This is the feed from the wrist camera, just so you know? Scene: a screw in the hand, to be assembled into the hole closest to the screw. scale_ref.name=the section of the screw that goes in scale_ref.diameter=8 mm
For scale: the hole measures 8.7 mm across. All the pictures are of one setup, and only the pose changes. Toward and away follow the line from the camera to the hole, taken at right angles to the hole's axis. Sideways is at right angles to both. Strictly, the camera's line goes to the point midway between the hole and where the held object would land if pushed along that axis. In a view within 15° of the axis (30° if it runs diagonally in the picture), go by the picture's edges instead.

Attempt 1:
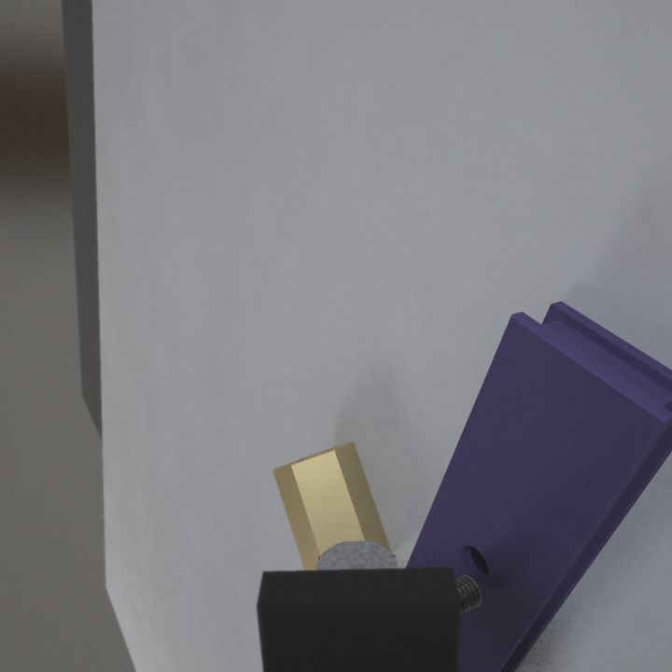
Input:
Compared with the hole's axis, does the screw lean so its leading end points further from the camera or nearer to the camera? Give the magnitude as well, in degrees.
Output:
Nearer, 2°
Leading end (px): (471, 590)
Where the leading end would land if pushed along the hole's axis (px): (480, 584)
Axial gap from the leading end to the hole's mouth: 0.0033 m

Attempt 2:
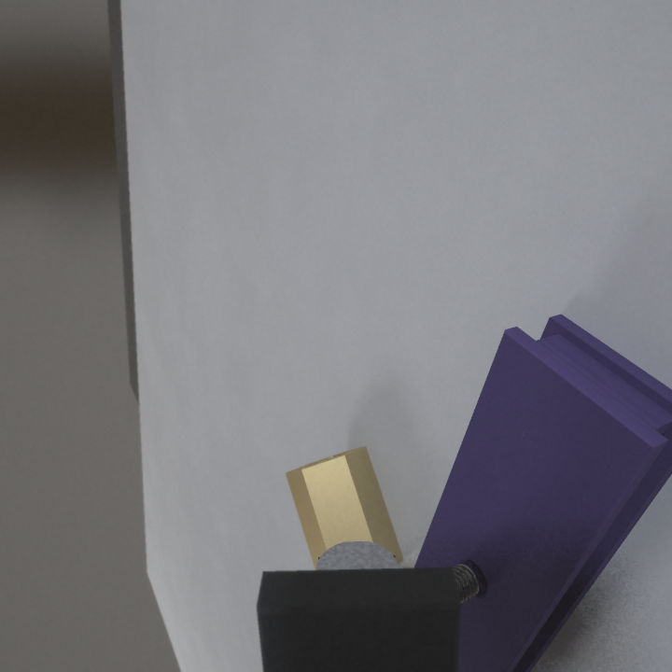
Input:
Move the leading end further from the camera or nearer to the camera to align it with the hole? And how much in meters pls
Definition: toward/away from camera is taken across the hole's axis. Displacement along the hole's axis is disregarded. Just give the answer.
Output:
Nearer, 0.0001 m
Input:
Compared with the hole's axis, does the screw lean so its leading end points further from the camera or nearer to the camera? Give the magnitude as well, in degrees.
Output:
0°
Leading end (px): (468, 578)
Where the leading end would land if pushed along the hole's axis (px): (472, 577)
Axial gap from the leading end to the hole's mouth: 0.0012 m

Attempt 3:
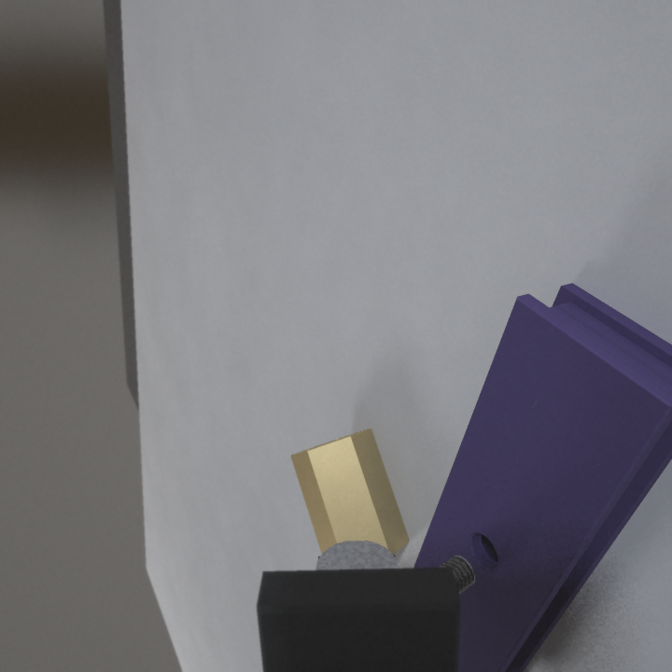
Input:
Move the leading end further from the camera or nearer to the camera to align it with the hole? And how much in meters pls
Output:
Nearer, 0.0050 m
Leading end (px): (464, 569)
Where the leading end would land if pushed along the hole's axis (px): (476, 562)
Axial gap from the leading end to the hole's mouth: 0.0040 m
